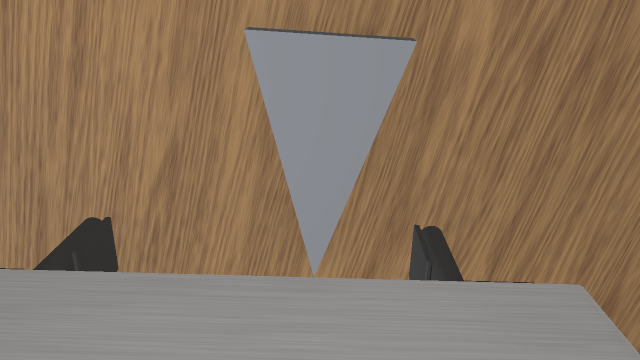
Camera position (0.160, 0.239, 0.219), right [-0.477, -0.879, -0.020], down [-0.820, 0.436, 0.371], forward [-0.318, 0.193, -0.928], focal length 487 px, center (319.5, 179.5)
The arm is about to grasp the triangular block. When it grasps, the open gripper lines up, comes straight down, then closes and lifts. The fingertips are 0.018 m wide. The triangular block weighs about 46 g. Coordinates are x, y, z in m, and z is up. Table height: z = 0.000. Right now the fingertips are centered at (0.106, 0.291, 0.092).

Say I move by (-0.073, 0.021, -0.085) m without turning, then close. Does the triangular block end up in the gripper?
No.

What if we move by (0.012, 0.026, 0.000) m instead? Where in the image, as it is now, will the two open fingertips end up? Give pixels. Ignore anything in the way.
(21, 246) and (314, 254)

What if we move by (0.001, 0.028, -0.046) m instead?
(105, 213) and (327, 218)

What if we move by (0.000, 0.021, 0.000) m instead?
(60, 271) and (347, 279)

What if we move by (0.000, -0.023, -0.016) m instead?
(194, 188) and (471, 195)

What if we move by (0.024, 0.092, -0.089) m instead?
(9, 193) and (188, 197)

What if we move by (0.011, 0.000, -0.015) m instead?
(114, 193) and (389, 200)

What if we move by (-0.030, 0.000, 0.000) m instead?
(173, 317) and (450, 324)
